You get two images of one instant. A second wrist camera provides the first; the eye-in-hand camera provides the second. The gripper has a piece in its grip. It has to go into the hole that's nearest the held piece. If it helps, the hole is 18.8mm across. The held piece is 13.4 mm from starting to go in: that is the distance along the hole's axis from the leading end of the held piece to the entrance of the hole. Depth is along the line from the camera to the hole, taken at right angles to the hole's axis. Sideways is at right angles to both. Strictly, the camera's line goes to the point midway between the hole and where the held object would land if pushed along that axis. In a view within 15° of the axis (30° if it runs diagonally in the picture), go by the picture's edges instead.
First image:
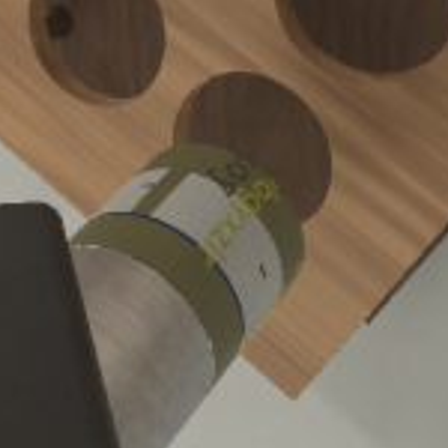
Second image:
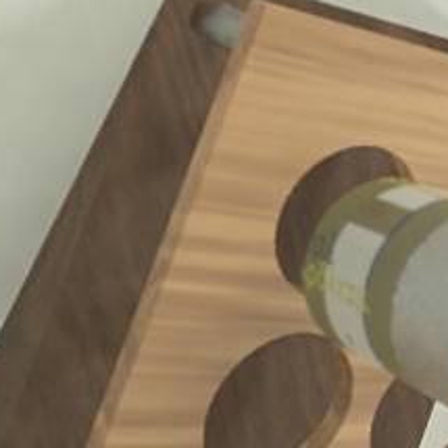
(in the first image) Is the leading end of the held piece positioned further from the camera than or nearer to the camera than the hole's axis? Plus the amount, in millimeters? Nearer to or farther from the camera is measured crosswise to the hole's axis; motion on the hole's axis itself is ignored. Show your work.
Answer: The first image: tip at x=219, y=222, hole at x=248, y=154
The second image: tip at x=381, y=263, hole at x=349, y=222
Let g be the gap along the axis, d the offset away from the first image's camera, and s the offset downward in the first image
s ≈ 3.8 mm
In the first image it looks 6.3 mm out along the axis: 0.54 g + 0.84 d - 0.02 s = 6.3
In the second image it looks 5.3 mm out along the axis: 0.61 g - 0.08 d - 0.79 s = 5.3
Solving: g = 13.5 mm, d = -1.1 mm
Answer: Nearer, 1.1 mm

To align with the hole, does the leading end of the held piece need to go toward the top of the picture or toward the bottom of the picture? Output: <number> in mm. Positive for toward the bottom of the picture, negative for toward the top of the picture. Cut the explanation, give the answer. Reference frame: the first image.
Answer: -3.8

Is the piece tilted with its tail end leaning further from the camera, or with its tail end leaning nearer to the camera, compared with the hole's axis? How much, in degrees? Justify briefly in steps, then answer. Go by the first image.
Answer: Tip at x=219, y=222
20 mm back along its center line: x=115, y=338
If it were straight, that would be at x=112, y=302
The difference has a component of 21.8 px further from the camera
At about 8.34 px/mm, that's 21.8 / 8.34 = 2.6 mm
Its tail end leans asin(2.6 / 20) = 7° that way, so its tip points nearer to the camera
Answer: Further, 7°
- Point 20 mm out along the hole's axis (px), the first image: x=155, y=219
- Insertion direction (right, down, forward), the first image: [0.63, -0.28, 0.72]
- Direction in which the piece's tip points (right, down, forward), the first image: [0.61, -0.45, 0.65]
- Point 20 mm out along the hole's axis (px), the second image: x=444, y=291
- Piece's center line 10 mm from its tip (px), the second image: x=430, y=284
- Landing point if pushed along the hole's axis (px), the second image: x=321, y=218
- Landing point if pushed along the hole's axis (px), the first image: x=277, y=177
